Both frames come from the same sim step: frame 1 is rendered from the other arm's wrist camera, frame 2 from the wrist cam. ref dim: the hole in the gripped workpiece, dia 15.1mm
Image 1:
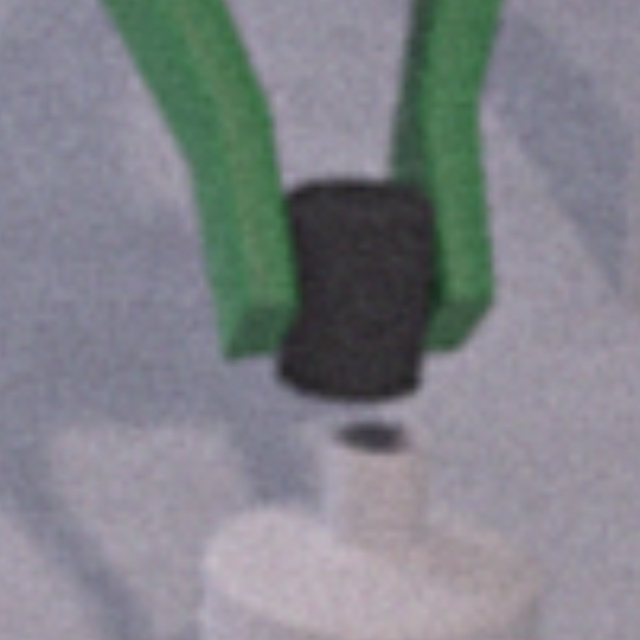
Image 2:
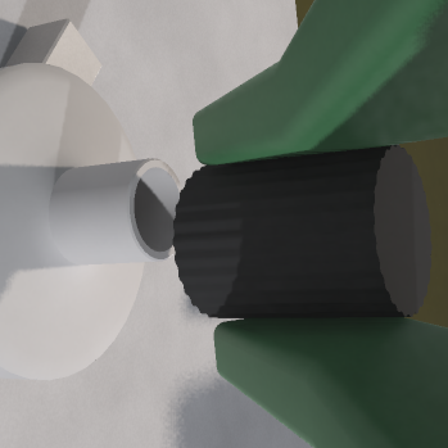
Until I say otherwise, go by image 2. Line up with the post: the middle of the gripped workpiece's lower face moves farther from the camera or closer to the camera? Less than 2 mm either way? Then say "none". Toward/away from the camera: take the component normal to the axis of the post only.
none

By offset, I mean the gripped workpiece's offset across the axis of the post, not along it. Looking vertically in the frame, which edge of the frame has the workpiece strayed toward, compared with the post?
The bottom edge

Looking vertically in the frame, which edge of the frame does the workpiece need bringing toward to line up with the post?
The top edge

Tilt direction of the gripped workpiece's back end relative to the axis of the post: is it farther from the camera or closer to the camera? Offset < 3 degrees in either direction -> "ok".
ok
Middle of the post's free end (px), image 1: (380, 438)
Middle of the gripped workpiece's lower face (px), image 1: (349, 378)
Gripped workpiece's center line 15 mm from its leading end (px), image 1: (355, 274)
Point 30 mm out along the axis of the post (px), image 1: (393, 231)
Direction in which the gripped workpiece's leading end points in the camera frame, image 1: [-0.03, 0.95, 0.30]
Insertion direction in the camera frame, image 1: [-0.03, 0.95, 0.30]
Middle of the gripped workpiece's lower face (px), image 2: (215, 241)
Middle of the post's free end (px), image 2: (159, 209)
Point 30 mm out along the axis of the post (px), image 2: (364, 192)
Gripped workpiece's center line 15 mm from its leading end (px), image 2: (319, 234)
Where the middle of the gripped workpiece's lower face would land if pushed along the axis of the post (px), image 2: (160, 244)
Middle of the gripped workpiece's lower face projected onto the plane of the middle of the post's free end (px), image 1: (345, 438)
